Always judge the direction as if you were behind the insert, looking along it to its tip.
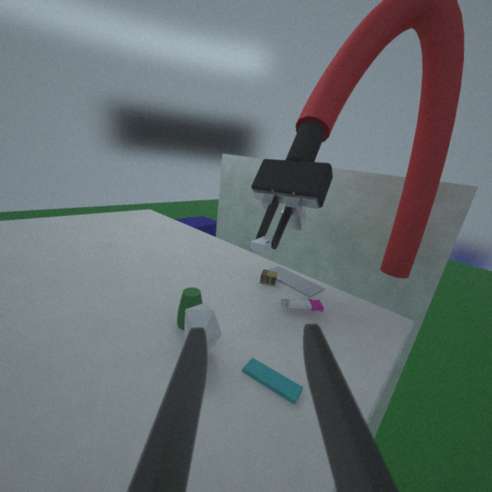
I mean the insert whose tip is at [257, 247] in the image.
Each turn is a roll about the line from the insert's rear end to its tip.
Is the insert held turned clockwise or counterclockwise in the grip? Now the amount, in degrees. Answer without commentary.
0°
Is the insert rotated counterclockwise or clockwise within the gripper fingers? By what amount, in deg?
0°
